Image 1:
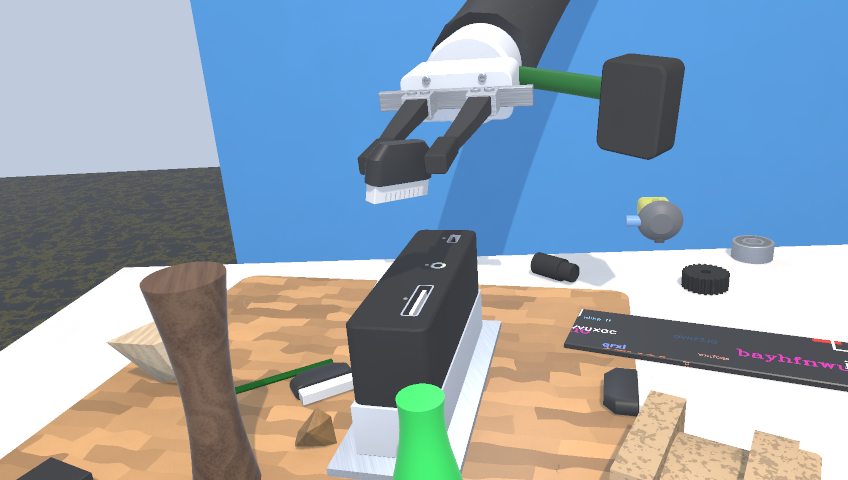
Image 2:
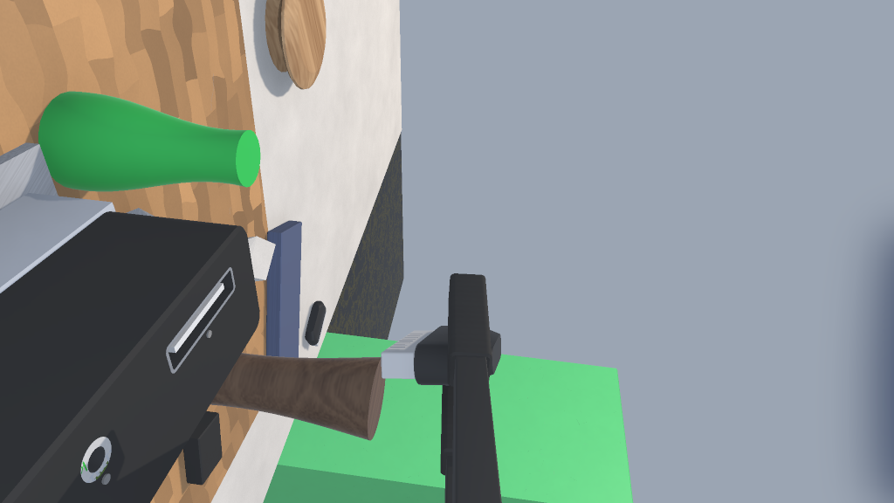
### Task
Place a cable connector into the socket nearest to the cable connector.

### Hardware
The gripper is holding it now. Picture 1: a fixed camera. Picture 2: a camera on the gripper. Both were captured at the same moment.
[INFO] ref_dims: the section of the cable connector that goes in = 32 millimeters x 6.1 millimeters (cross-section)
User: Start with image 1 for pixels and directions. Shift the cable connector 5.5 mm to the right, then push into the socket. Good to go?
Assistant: Not yet. Swing the cable connector's back end 9.7° to the left and 2.0° further from the camera, pivoting on its leading end. Turn it 31.6° anticlockwise, as seen from its back end. Then make that move, and guide it straight in.
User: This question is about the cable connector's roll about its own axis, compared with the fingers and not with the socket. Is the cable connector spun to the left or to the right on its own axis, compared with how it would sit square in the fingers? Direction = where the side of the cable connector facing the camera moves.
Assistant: Left
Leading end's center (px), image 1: (397, 197)
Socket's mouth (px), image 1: (418, 299)
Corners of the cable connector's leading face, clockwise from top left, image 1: (365, 200), (418, 191), (427, 194), (374, 204)
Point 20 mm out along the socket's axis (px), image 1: (414, 260)
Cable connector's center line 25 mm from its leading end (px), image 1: (402, 142)
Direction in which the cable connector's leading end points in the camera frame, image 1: [-0.10, 0.93, 0.35]
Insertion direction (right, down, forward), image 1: [0.07, 0.94, 0.33]
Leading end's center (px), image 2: (399, 351)
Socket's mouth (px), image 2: (204, 316)
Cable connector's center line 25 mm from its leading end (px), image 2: (497, 352)
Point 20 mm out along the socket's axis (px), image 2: (280, 325)
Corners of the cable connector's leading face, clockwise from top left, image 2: (380, 352), (413, 330), (414, 351), (381, 378)
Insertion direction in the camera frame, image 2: [-0.99, -0.11, 0.07]
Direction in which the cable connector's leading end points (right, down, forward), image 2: [-0.98, 0.02, 0.18]
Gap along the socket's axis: 50.1 mm
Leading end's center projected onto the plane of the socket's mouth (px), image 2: (210, 328)
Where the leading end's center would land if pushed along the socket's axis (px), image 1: (406, 300)
